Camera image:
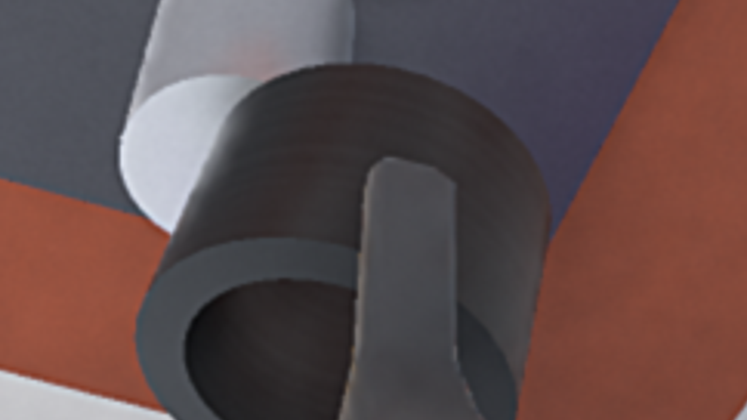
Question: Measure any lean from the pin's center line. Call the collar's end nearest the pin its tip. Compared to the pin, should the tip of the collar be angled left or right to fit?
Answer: Left.

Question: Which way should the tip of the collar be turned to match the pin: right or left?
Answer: Left

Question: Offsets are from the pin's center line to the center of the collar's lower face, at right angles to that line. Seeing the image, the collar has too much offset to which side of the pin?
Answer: The right

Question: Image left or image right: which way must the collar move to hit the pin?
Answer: Image left

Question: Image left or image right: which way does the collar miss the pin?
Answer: Image right

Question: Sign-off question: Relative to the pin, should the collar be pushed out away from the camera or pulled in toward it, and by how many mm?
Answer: Out away from the camera, 3 mm

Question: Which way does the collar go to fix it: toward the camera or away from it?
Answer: Away from the camera, 3 mm.

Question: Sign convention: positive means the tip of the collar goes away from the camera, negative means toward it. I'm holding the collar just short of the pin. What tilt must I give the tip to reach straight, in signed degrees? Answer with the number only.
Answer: 4

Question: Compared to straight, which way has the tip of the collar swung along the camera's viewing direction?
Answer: Toward the camera

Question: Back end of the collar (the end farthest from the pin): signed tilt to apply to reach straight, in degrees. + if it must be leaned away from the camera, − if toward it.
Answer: -4°
